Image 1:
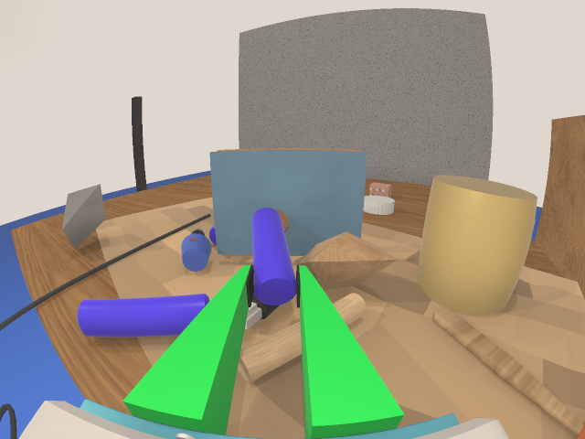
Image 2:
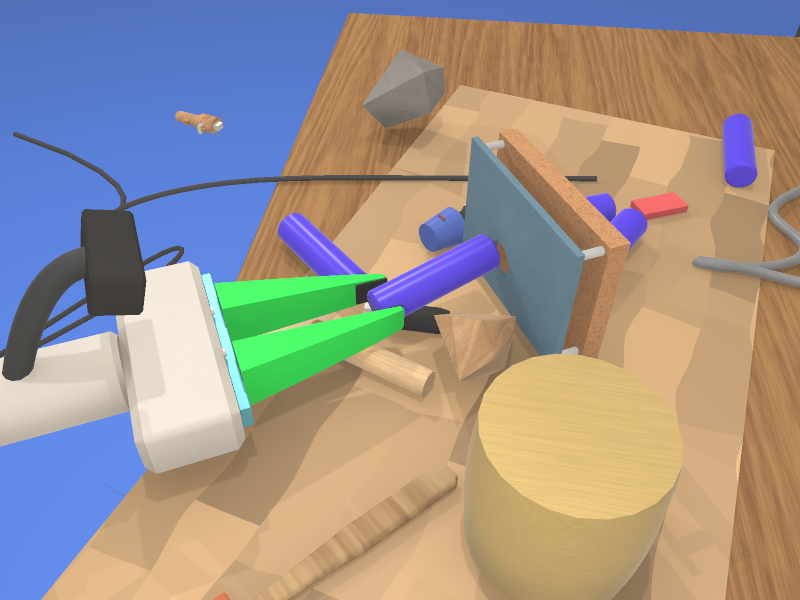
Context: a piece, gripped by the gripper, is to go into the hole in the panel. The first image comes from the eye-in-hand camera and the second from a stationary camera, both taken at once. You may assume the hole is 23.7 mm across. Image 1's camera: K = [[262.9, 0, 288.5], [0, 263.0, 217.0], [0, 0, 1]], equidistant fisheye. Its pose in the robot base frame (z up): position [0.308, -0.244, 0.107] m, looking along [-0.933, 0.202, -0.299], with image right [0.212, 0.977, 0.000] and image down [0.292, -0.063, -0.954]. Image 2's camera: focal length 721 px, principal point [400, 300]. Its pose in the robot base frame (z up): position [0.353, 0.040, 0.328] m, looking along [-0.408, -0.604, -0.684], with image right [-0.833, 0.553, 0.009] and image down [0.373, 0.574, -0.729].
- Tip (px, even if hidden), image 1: [266, 219]
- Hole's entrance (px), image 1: [274, 222]
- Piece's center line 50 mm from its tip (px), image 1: [271, 256]
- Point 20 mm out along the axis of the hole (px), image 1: [272, 231]
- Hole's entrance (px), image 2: [499, 259]
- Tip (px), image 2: [491, 249]
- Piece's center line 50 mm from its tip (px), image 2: [422, 285]
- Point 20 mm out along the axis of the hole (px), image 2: [470, 266]
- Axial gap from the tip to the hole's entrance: 0.003 m
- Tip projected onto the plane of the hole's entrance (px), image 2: [495, 248]
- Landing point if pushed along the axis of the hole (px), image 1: [266, 218]
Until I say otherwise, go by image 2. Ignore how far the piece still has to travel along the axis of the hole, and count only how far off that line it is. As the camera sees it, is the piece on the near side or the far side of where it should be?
the far side
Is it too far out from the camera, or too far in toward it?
Too far out from the camera, 2 mm.
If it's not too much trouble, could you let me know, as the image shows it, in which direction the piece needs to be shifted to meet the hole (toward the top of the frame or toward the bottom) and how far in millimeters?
Toward the bottom of the frame, 7 mm
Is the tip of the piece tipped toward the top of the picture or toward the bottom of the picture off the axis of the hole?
Up
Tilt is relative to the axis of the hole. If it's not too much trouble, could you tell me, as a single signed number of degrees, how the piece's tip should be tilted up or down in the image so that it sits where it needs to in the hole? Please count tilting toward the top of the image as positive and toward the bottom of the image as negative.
-12°
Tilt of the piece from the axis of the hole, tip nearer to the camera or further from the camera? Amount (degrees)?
Nearer, 1 deg
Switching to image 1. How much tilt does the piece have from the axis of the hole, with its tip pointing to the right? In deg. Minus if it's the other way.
-10
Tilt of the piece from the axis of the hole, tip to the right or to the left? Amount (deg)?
Left, 10 deg
